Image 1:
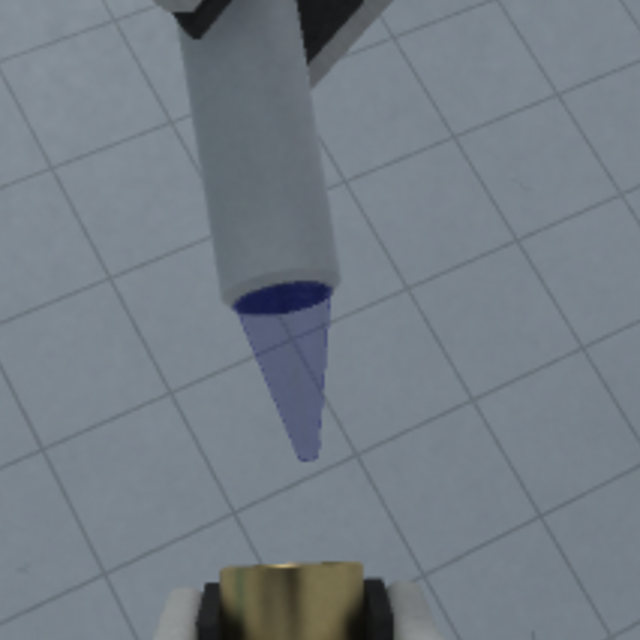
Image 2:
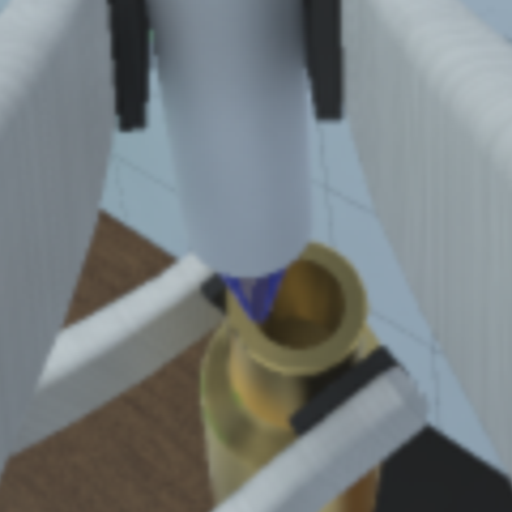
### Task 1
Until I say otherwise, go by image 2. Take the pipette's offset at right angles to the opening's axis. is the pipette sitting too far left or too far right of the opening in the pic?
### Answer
too far left
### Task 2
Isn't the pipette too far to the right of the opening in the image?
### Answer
No
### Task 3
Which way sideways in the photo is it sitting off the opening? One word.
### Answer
left
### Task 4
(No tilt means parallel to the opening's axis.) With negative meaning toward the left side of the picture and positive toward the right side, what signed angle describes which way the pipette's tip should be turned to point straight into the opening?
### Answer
-2°
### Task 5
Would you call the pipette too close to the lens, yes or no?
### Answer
Yes
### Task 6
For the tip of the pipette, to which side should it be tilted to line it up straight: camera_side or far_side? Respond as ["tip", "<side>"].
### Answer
["tip", "far_side"]
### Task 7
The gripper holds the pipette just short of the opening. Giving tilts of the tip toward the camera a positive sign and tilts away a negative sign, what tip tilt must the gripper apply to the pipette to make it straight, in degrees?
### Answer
-6°
